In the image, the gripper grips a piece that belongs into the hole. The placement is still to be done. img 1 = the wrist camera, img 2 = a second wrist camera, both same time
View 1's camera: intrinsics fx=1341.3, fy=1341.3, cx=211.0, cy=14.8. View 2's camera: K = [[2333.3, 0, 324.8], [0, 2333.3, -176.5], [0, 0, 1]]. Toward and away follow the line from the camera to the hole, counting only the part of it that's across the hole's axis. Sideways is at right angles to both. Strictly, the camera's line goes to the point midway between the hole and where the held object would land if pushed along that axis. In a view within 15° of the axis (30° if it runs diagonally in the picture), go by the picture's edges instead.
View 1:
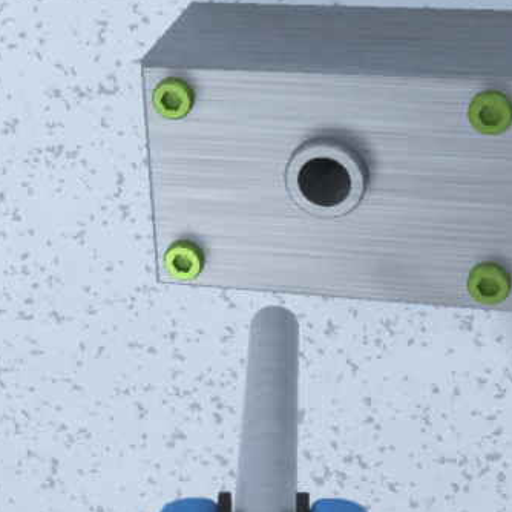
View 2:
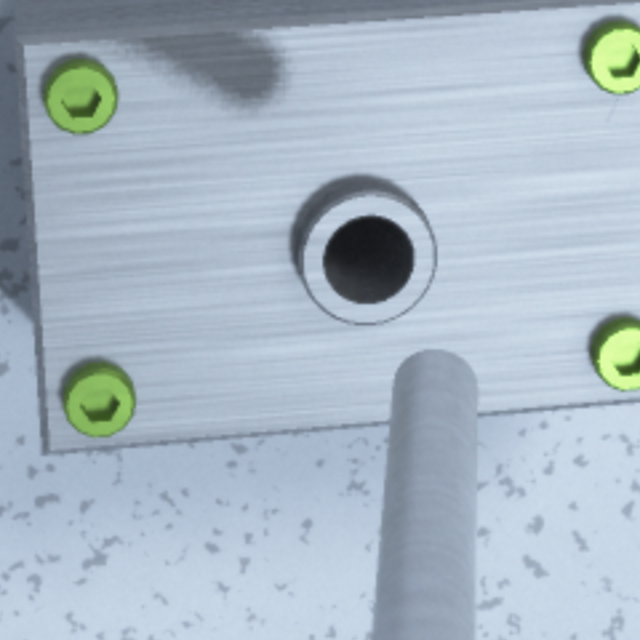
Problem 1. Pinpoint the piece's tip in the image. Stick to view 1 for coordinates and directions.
[274, 328]

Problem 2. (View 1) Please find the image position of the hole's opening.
[324, 182]

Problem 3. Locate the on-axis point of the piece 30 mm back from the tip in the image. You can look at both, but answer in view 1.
[267, 458]

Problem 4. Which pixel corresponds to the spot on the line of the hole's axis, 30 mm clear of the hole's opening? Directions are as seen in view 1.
[284, 278]

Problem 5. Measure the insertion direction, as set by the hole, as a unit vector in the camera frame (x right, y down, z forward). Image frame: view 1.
[0.25, -0.31, 0.92]

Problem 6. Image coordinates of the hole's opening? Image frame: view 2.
[368, 259]

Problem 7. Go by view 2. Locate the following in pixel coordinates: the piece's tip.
[435, 388]

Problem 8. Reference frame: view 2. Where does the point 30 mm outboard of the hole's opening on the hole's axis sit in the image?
[421, 389]

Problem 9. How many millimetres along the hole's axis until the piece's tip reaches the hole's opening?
37.3 mm

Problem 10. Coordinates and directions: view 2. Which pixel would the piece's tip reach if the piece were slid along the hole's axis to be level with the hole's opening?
[367, 226]

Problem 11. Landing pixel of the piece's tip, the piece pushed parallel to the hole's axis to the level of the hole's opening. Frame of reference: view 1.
[324, 200]

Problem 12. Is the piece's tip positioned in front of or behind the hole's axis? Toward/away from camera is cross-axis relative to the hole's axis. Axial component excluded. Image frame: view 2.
in front

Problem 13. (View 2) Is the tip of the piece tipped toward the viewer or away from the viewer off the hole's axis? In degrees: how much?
toward, 1 degree

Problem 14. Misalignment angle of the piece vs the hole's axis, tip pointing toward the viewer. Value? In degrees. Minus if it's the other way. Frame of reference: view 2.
+1

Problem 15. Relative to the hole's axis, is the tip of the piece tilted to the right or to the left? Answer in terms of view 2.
right

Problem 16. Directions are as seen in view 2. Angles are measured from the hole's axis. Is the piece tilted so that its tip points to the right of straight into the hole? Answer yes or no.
yes

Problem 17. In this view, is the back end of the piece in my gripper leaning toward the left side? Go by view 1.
No

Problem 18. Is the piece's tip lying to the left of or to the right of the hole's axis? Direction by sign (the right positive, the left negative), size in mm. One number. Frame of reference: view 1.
+1.1

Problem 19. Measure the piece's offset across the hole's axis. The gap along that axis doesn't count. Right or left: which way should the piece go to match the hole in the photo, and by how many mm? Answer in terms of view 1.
Left, 1.1 mm
